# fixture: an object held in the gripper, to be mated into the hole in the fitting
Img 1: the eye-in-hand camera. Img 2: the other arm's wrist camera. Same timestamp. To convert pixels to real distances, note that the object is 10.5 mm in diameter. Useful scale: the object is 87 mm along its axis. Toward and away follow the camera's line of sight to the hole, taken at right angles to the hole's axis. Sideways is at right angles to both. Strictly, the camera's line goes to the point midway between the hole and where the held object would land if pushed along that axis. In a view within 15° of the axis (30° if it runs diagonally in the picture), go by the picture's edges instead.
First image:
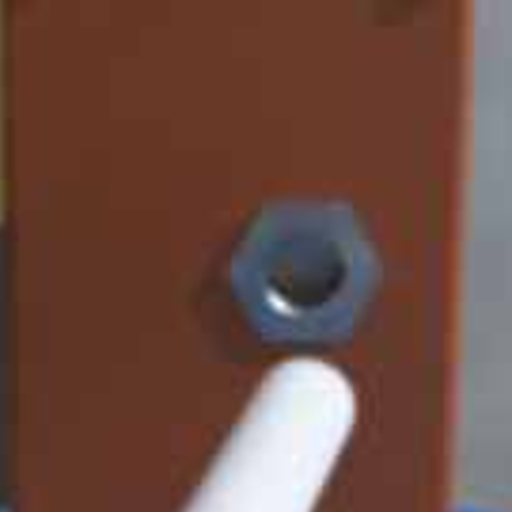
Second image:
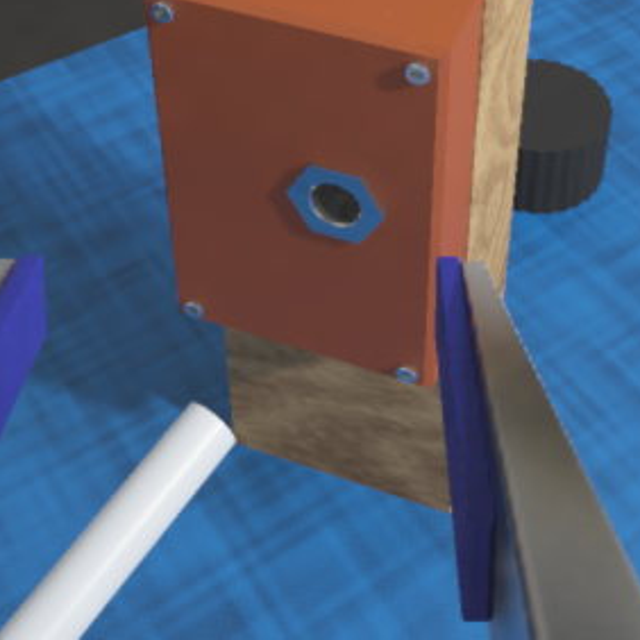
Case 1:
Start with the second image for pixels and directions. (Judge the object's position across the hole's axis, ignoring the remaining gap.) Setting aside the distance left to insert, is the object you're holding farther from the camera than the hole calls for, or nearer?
Farther
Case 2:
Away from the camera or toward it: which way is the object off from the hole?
away
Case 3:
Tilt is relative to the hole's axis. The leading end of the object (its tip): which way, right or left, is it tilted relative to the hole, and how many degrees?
Right, 11°
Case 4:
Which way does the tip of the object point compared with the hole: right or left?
Right
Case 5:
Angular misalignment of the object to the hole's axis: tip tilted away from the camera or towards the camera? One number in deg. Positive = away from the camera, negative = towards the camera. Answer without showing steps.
-17
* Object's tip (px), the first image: (306, 404)
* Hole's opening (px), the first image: (305, 272)
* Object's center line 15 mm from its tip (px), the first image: (271, 469)
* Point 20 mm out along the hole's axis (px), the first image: (312, 301)
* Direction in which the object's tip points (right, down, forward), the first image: [0.26, -0.42, 0.87]
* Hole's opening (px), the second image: (334, 205)
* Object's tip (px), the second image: (212, 423)
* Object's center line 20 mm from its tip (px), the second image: (135, 517)
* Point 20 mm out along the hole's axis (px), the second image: (296, 274)
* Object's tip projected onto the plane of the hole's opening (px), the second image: (324, 217)
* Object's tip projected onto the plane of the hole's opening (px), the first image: (287, 305)
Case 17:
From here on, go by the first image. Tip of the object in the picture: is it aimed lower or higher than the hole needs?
higher
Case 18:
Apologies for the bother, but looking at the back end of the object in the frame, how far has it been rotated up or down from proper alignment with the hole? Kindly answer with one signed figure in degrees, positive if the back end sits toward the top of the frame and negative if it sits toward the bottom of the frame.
-11°
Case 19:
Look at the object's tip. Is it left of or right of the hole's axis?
Left
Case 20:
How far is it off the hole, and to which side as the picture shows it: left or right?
2.4 mm to the left
